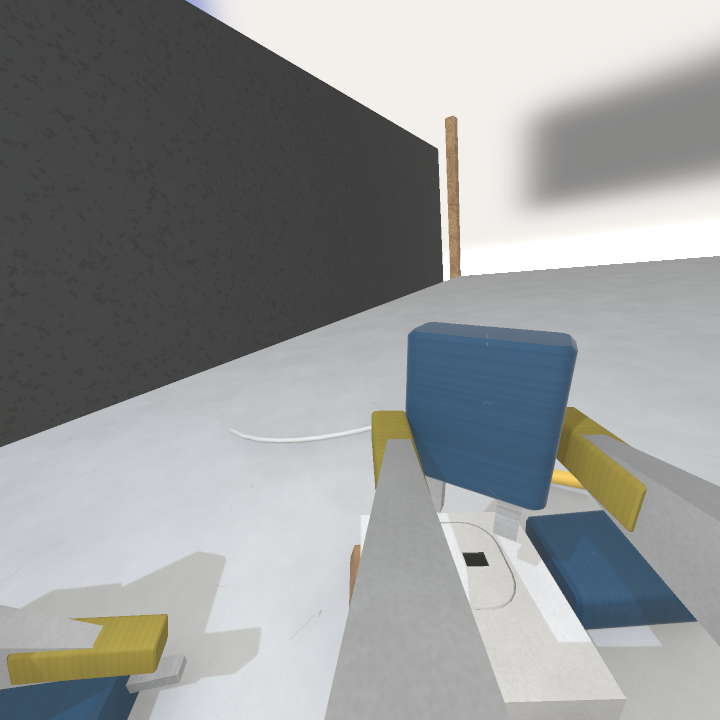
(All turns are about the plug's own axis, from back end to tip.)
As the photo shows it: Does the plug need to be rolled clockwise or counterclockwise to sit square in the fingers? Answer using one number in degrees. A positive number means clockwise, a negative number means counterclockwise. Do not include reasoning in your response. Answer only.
-31

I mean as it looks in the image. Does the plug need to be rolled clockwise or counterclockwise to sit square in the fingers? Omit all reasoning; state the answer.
Counterclockwise

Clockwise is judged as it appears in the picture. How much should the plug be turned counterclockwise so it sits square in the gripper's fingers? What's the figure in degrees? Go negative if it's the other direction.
31
